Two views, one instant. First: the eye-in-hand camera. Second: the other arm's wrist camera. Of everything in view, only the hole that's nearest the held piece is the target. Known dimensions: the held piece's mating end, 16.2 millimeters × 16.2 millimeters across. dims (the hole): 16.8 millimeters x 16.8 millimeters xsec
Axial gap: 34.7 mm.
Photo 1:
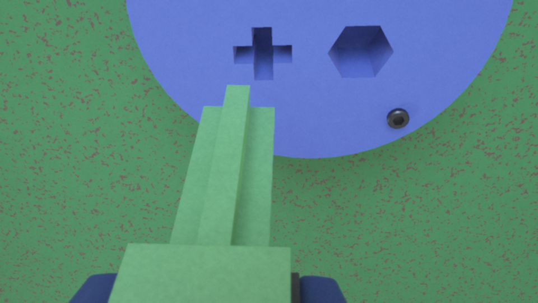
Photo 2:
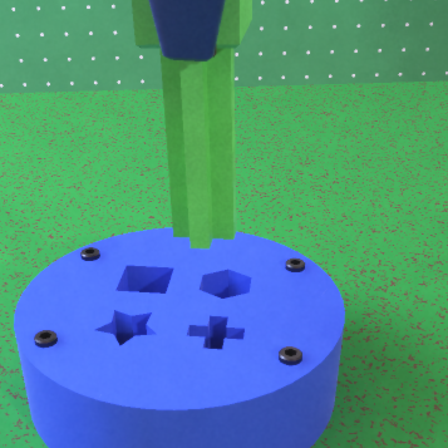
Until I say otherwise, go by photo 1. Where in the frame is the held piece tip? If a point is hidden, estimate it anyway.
[239, 116]
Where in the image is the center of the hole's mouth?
[262, 54]
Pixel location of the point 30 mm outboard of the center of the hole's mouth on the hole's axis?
[258, 113]
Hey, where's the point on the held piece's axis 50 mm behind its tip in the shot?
[214, 290]
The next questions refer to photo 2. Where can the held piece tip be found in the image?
[205, 234]
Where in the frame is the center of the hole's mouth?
[215, 332]
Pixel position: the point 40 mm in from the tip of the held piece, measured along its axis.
[198, 81]
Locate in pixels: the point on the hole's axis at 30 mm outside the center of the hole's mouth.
[215, 242]
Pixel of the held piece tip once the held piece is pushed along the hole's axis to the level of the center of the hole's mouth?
[206, 339]
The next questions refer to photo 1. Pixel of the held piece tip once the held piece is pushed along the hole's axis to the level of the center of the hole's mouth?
[247, 47]
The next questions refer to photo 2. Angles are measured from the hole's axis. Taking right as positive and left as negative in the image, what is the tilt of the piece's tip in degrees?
2°
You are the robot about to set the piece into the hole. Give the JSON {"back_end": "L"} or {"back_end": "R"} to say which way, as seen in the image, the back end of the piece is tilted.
{"back_end": "L"}
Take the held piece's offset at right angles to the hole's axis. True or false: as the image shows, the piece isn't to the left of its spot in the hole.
False
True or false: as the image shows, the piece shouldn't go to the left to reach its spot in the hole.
True
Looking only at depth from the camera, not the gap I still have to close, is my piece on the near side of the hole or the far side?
It's on the near side.
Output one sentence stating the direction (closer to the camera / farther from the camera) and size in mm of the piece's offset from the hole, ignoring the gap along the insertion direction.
The piece is 3.8 mm closer to the camera.
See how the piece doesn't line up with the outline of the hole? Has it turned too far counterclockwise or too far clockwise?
clockwise
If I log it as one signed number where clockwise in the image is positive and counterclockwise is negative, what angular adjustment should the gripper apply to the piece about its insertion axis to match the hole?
-2°
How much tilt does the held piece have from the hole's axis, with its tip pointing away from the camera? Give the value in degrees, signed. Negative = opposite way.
0
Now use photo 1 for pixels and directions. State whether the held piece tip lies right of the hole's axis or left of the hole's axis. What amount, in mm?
Left, 4.5 mm
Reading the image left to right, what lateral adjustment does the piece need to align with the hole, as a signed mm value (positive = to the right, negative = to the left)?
+4.5 mm
